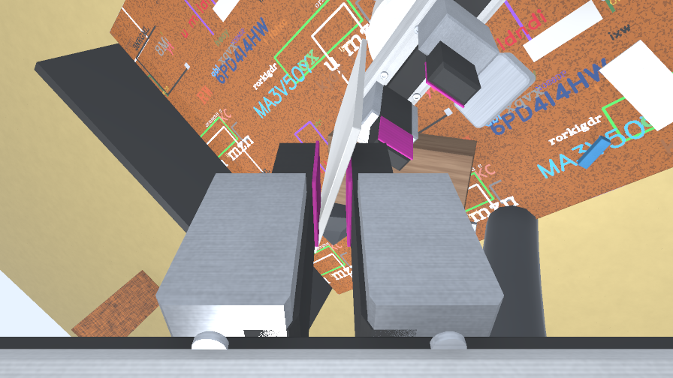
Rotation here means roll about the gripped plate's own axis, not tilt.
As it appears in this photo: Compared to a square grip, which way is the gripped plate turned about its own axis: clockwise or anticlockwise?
Clockwise

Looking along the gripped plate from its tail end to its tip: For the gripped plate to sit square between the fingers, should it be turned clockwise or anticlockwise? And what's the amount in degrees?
16° anticlockwise
